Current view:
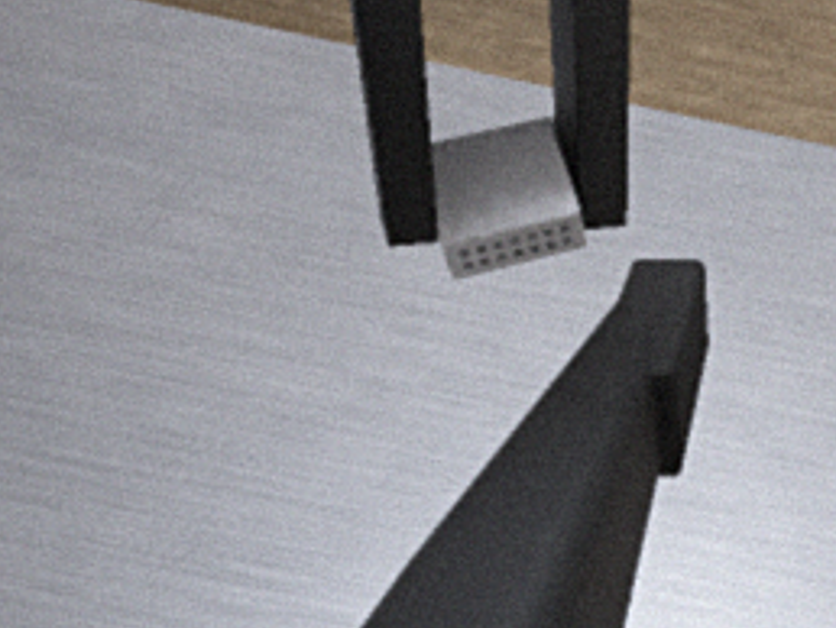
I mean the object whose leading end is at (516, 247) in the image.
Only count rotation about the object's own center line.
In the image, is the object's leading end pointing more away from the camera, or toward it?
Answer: Toward

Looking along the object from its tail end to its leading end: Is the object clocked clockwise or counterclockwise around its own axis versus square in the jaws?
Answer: Clockwise

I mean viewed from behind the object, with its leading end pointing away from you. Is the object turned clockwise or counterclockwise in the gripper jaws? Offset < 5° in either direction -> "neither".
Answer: Clockwise

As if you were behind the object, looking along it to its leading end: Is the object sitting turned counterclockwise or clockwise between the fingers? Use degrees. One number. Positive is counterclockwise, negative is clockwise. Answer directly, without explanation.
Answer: -12
